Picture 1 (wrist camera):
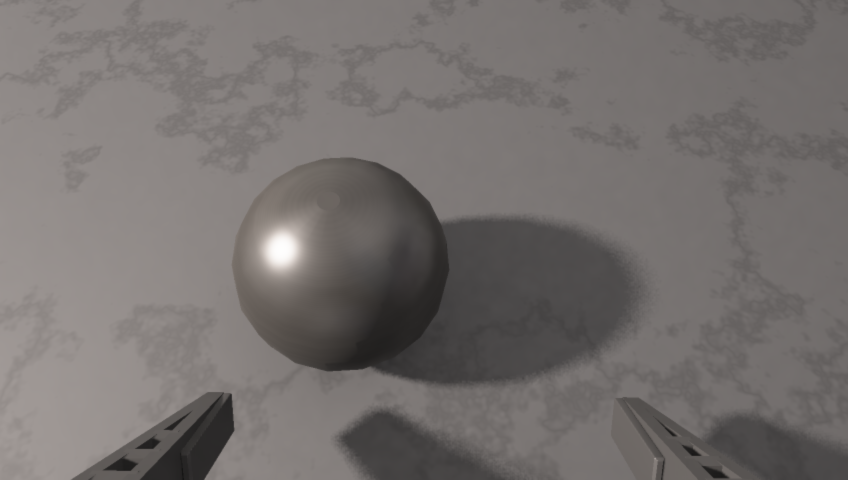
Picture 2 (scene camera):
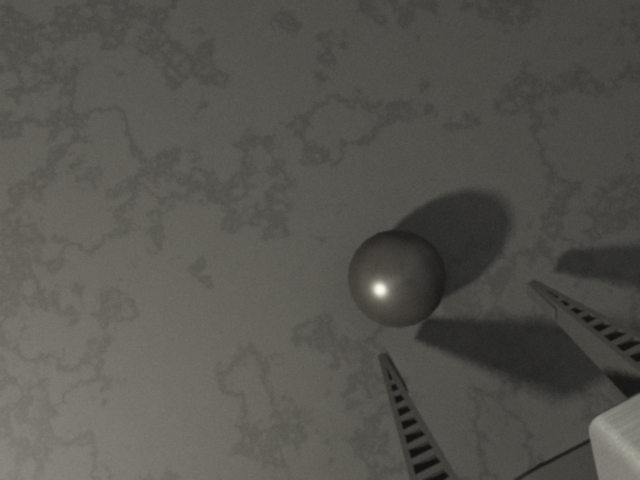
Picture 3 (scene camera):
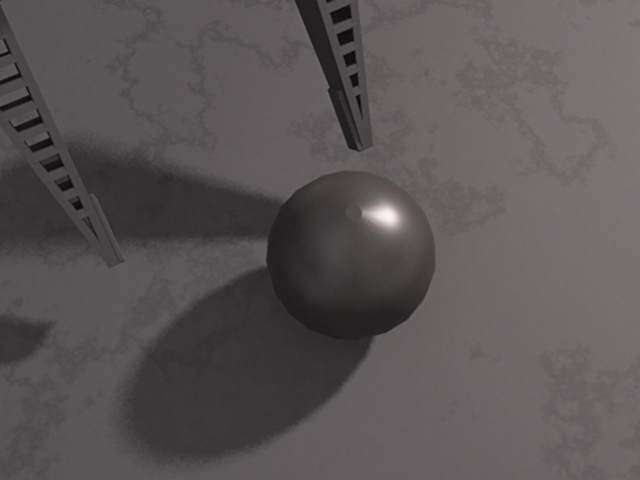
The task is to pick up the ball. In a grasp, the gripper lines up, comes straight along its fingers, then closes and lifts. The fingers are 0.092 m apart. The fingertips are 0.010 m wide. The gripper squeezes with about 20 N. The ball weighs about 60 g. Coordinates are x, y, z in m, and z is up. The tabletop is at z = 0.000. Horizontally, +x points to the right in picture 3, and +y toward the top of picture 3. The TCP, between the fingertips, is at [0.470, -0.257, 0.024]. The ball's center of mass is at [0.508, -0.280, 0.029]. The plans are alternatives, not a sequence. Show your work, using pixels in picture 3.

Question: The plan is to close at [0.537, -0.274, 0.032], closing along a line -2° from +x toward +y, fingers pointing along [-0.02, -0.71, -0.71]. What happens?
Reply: Open fingertips: [300, 229] and [569, 236]
Their height above the table: 0.032 m
Way in: a finger hits the ball at [298, 193].
Answer: A finger hits the ball on the way in.

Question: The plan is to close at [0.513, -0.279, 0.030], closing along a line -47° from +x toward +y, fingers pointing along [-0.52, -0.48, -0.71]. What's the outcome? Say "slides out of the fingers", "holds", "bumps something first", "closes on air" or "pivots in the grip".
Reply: Open fingertips: [275, 165] and [464, 340]
Their height above the table: 0.030 m
Way in: clear.
The fingers overlap it by 0.024 m from their tips.
Width at the pads: 0.055 m
Once gripped, the pads press on it about 15° from head-on.
Weight: about 60 g
Center of mass: [350, 255]
The pads can hold that.
Answer: holds
